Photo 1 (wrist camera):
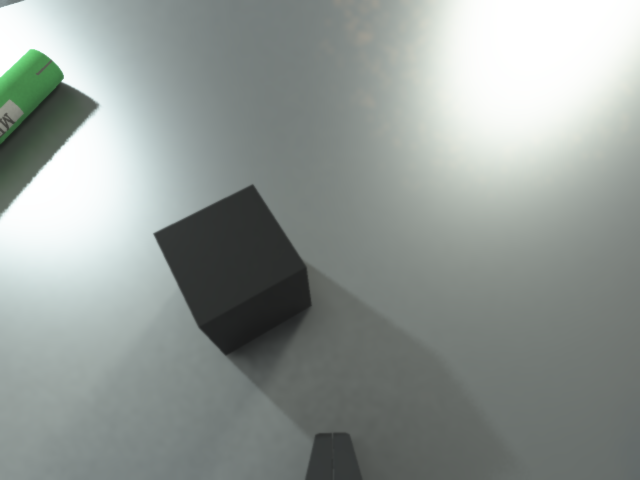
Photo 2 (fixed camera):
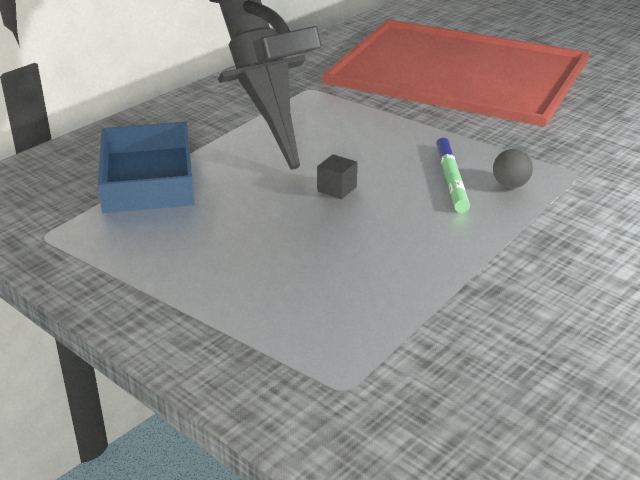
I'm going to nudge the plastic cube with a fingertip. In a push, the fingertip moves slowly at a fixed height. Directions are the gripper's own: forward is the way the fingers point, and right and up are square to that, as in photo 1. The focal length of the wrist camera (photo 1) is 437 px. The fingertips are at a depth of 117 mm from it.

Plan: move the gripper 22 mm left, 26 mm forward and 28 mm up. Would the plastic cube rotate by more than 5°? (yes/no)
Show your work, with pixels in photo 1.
The push goes from (332, 444) to (257, 310).
In photo 1, it goes mostly up.
The center of mass is at (238, 272). Projected to the push's height, it's at (242, 280).
The push's line passes through the center of mass.
Pushing up, through the center of mass, slides it with almost no turn.
Answer: no

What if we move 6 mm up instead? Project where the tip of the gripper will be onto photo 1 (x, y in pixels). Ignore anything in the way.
(332, 426)

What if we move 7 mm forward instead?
(332, 427)
